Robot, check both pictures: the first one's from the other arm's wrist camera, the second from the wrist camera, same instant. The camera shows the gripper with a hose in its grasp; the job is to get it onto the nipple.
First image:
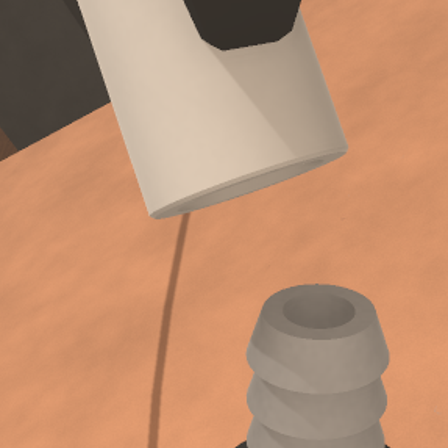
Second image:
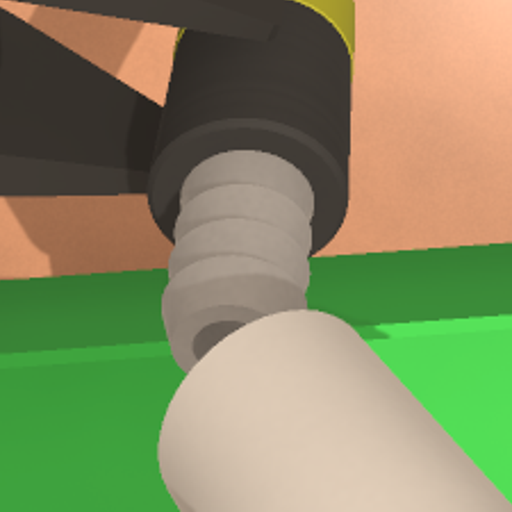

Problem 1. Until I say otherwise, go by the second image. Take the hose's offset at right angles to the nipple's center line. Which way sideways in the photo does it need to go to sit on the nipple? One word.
left

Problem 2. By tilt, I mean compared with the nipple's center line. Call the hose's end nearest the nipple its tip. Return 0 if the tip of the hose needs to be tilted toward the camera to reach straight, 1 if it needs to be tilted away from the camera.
0

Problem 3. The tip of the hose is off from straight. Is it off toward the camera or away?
away

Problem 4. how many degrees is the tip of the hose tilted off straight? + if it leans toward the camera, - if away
-14°

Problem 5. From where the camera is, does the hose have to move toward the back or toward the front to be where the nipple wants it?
back

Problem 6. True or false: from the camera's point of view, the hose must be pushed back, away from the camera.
True

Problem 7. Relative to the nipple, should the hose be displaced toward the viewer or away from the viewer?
Away from the viewer

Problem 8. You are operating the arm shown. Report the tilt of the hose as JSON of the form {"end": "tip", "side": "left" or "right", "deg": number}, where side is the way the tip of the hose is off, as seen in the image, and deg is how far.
{"end": "tip", "side": "left", "deg": 28}

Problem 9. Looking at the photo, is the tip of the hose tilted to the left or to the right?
To the left.

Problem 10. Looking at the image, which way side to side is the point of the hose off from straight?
Left
